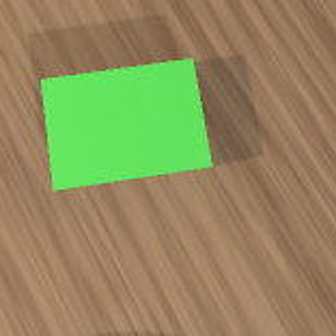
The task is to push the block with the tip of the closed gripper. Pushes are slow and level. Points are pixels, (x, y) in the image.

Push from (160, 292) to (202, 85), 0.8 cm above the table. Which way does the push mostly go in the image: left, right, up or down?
up

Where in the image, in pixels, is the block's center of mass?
(124, 125)

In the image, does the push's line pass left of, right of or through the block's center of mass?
Right of it

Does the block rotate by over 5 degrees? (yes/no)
yes
